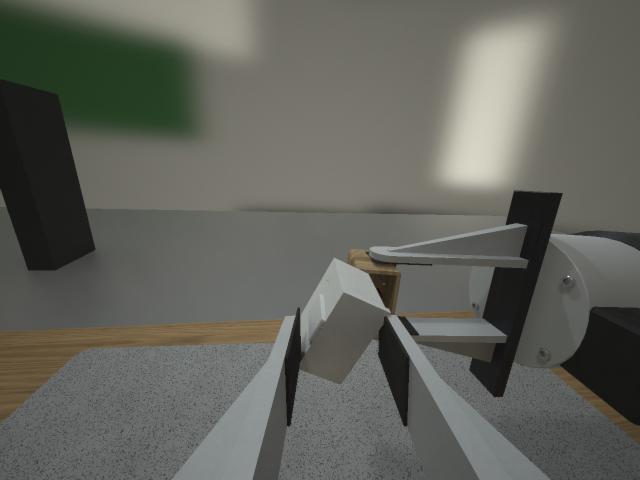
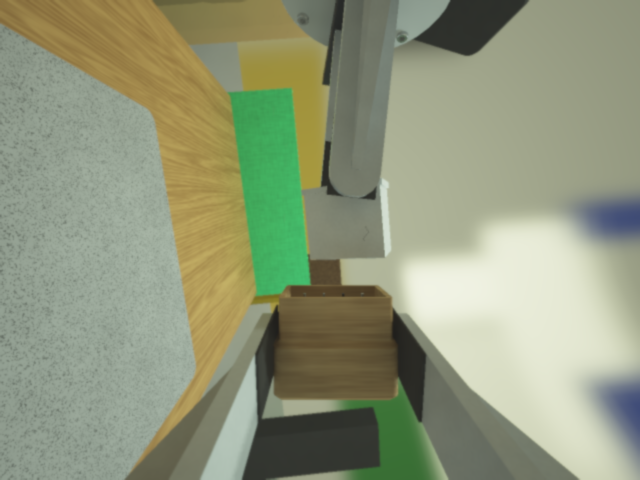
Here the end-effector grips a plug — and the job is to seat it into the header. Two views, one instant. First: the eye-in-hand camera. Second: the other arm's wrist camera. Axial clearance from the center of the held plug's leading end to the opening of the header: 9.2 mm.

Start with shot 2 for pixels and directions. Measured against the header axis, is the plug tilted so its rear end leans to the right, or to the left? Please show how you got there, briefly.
Leading end at x=351, y=255
20 mm back along its center line: x=346, y=201
If it were straight, that would be at x=351, y=201
The difference has a component of 4.8 px to the left
At about 2.74 px/mm, that's 4.8 / 2.74 = 1.8 mm
Its rear end leans asin(1.8 / 20) = 5° that way, so its leading end points to the right
=> left

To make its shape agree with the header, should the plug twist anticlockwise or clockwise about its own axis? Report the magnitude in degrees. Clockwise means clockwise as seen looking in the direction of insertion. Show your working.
Across its leading end, its midline runs from x=318, y=256 to x=388, y=254
Matched to the header, that would run from x=315, y=258 to x=387, y=252
So it's rolled about 23° clockwise
=> anticlockwise, 23°

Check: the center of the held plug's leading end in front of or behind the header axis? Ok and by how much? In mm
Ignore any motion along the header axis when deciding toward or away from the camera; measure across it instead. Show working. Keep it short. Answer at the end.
Shot 2: leading end at x=351, y=255, header at x=334, y=290
Shot 1: leading end at x=333, y=294, header at x=374, y=304
Let g be the gap along the axis, d the offset away from shot 2's camera, and s the offset to the right in shot 2
s ≈ 5.7 mm
In shot 2 it looks 12.9 mm out along the axis: 0.98 g + 0.21 d - 0.01 s = 12.9
In shot 1 it looks -13.0 mm across the axis (right is positive): -0.85 d + 0.53 s = -13.0
Solving: g = 9.2 mm, d = 18.8 mm
=> behind, 18.8 mm

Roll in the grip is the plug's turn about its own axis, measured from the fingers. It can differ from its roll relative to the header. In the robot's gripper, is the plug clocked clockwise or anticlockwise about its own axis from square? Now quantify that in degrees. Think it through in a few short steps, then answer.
Across its leading end, its midline runs from x=318, y=256 to x=388, y=254
Square in the fingers, that would run from x=315, y=259 to x=386, y=251
So it's rolled about 29° clockwise
=> clockwise, 29°

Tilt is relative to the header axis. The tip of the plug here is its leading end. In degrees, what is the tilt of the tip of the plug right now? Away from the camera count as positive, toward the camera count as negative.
+5°

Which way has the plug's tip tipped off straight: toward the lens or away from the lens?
Away from the lens, by 5°.
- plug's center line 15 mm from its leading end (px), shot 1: x=338, y=318
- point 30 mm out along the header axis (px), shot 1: x=393, y=351
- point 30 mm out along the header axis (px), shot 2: x=334, y=190
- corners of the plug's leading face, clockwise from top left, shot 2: x=310, y=260, x=324, y=253, x=391, y=251, x=385, y=258
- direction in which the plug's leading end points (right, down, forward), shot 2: [0.10, 0.99, 0.09]
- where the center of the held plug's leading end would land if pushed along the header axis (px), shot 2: x=351, y=280
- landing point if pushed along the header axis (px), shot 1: x=333, y=284
